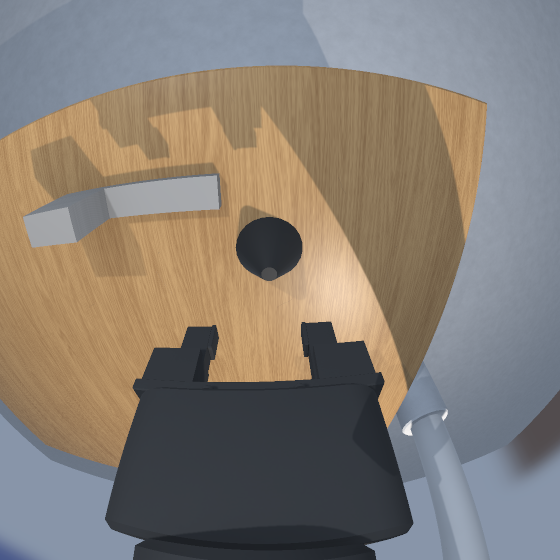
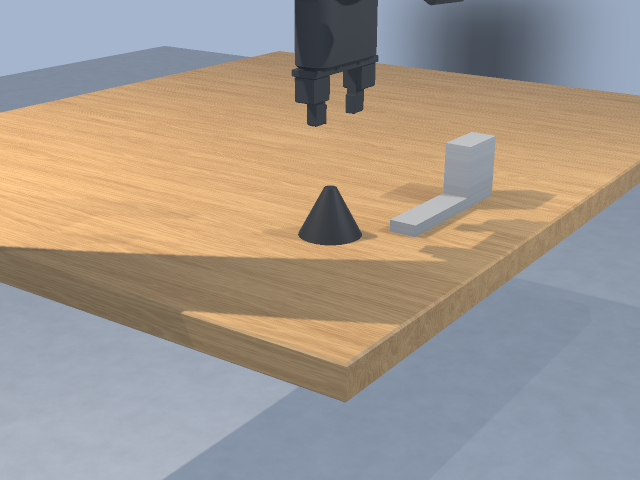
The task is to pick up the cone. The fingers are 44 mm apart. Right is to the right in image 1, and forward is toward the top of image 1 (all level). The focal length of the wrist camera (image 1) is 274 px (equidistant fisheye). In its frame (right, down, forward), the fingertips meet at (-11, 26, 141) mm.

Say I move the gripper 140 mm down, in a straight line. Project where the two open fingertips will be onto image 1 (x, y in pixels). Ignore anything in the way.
(240, 233) and (286, 231)

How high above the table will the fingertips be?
-35 mm

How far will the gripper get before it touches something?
About 84 mm
